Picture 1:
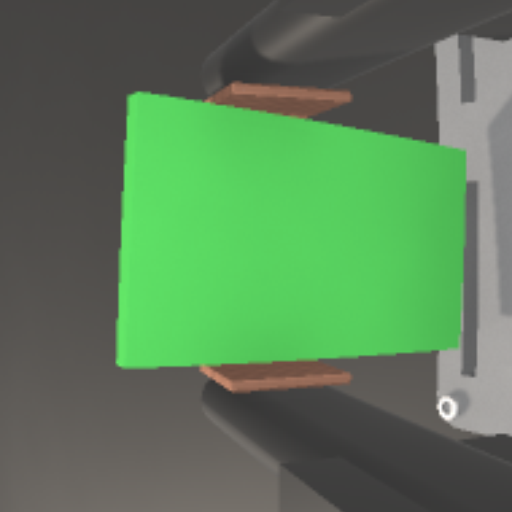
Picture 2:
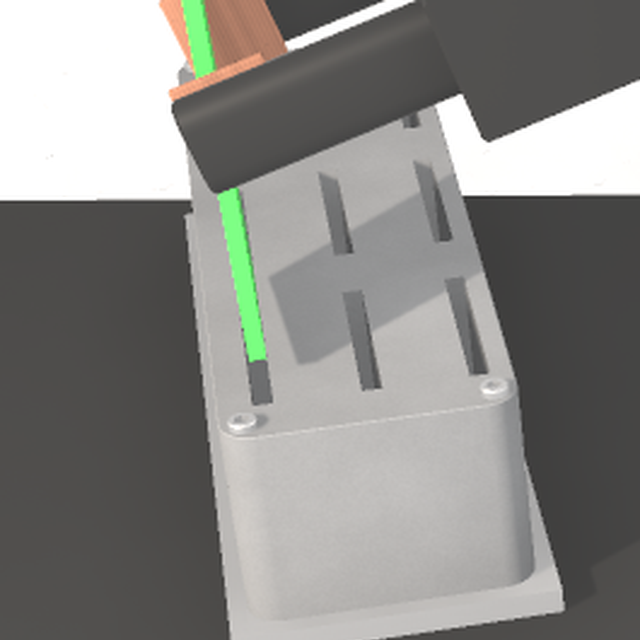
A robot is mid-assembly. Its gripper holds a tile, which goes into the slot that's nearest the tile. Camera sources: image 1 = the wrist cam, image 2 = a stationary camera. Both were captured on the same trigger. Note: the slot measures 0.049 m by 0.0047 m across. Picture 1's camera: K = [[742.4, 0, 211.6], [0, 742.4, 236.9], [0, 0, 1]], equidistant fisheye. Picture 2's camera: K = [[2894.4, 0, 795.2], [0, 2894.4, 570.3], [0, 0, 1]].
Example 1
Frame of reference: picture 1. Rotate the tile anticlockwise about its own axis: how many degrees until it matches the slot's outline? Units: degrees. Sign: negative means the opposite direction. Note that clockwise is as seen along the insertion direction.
0.0

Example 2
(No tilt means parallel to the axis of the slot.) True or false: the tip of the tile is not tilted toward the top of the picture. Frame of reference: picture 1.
True

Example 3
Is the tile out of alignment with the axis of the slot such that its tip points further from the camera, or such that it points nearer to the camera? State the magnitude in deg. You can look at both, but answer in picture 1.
Nearer, 1.4 degrees

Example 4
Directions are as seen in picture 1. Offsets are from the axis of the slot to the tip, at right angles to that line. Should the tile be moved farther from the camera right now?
Yes

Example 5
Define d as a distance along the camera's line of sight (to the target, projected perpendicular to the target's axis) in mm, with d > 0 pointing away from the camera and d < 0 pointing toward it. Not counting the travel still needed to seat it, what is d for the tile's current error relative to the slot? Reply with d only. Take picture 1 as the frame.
-0.8
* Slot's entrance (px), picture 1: [471, 279]
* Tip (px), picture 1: [458, 249]
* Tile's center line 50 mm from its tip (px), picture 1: [297, 239]
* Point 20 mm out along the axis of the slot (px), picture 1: [419, 282]
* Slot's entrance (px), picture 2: [255, 353]
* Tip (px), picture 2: [251, 315]
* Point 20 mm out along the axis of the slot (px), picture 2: [243, 276]
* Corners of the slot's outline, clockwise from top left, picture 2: [238, 306], [258, 303], [273, 403], [252, 406]
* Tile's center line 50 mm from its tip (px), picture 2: [214, 115]
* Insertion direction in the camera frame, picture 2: [0.03, 0.83, 0.55]
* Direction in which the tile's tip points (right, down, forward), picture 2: [0.07, 0.85, 0.52]
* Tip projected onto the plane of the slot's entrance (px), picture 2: [255, 337]
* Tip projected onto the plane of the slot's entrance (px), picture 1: [472, 248]
